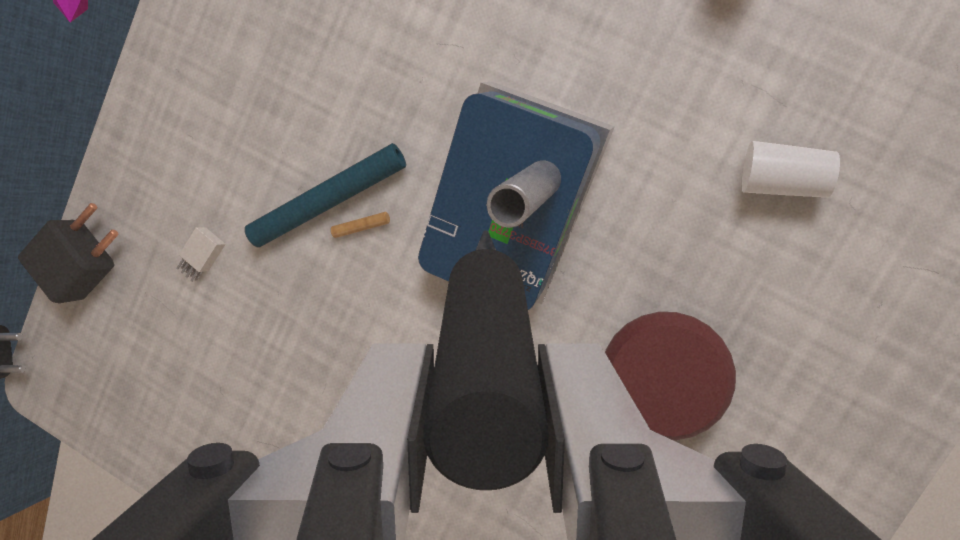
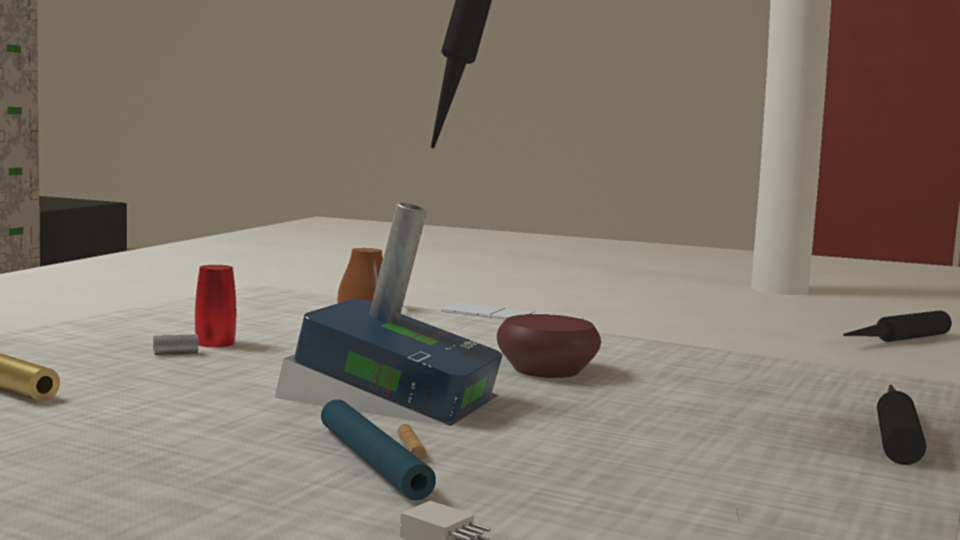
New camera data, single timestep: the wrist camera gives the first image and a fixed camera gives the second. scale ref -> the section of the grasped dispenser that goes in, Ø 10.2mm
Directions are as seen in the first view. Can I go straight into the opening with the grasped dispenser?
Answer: Not yet. Swing the grasped dispenser's tail end 17° to the left, pivoting on its tip. Shift the grasped dispenser 1 mm to the left and 2 mm toward the top of the picture. Then guide it straight in.
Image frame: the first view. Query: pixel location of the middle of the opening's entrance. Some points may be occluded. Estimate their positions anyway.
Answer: [507, 206]
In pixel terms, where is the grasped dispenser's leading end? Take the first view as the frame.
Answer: [485, 233]
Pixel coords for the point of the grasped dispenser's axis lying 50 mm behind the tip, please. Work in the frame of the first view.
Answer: [485, 290]
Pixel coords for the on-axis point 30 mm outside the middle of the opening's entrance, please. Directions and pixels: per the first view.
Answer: [480, 226]
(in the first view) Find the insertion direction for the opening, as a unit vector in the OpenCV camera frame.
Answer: [0.30, -0.29, 0.91]
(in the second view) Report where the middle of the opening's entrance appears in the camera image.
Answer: [412, 206]
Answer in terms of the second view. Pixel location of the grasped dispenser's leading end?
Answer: [432, 148]
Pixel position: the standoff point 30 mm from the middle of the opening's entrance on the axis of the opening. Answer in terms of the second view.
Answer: [427, 146]
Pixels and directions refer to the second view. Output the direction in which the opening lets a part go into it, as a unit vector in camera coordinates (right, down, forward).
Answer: [-0.26, 0.94, 0.22]
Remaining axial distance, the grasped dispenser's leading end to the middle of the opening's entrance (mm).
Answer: 29 mm
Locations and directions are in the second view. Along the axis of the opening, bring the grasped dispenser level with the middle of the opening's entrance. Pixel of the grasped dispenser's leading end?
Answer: [417, 207]
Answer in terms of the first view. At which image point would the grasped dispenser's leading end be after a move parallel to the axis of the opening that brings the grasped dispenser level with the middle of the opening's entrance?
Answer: [511, 212]
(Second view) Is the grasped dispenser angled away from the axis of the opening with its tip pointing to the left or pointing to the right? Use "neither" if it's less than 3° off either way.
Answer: neither
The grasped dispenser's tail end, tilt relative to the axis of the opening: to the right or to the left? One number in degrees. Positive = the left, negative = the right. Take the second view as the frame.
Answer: -1
